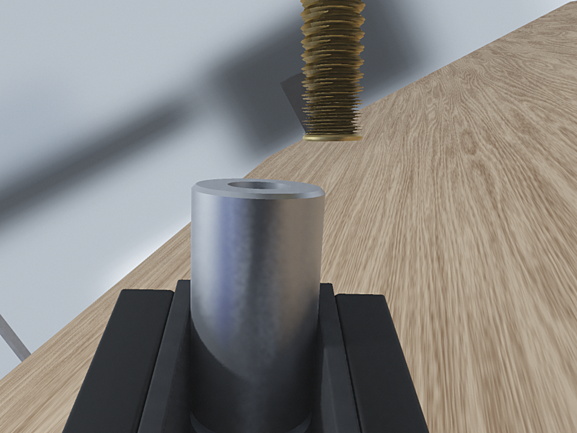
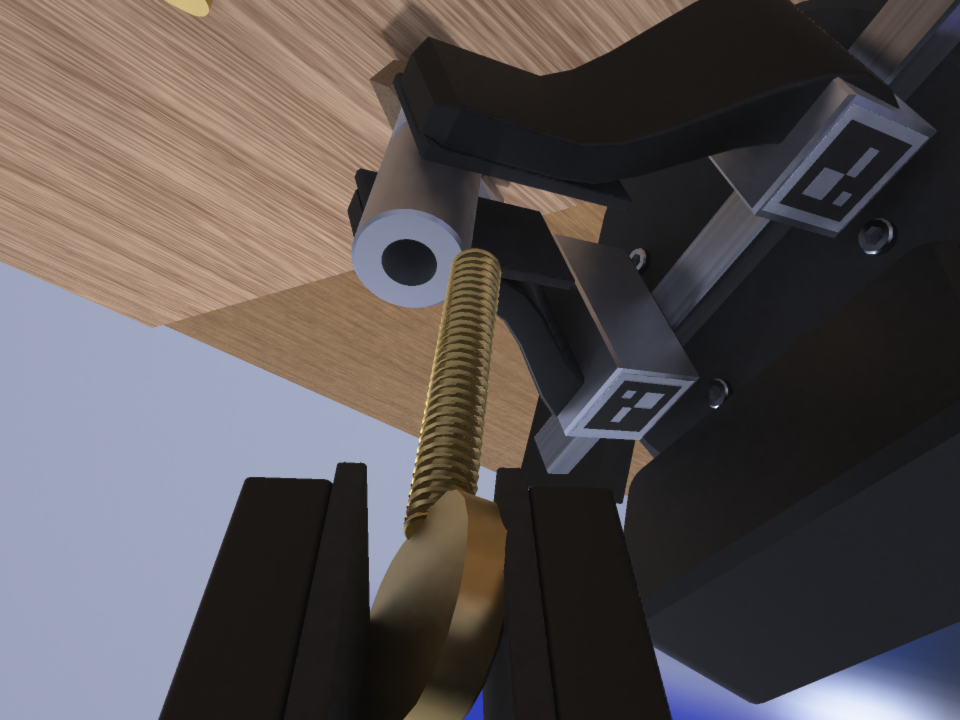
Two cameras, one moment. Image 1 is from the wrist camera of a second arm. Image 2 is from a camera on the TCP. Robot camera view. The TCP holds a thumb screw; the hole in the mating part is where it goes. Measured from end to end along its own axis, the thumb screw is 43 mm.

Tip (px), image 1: (332, 140)
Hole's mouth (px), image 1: (259, 185)
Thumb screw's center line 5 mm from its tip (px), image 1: (332, 75)
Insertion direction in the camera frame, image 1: [-0.05, 0.98, 0.18]
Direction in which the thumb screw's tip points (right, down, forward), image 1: [0.02, 0.98, 0.20]
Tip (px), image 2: (476, 267)
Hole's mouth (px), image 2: (409, 263)
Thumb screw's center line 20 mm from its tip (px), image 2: (453, 424)
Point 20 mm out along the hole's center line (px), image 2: (376, 395)
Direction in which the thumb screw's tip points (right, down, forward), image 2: [0.09, -0.71, 0.70]
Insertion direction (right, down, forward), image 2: [0.07, -0.66, 0.75]
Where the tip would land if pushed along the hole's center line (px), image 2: (479, 242)
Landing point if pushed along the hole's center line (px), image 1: (329, 195)

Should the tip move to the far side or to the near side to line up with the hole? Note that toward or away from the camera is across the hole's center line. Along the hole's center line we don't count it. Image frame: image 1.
Far side

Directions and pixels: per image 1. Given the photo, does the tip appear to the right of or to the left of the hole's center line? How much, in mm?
6.2 mm right

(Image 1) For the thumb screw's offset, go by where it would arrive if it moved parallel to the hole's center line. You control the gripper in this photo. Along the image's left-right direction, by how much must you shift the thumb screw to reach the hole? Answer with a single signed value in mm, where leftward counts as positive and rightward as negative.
+6.2 mm

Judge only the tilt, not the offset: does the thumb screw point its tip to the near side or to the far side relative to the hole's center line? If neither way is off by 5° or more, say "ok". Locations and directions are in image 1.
ok

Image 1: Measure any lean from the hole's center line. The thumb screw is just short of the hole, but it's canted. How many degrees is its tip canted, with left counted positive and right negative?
-4°

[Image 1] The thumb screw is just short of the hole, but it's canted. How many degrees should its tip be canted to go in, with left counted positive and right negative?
+4°

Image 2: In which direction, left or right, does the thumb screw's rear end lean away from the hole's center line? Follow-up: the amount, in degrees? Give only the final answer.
0°
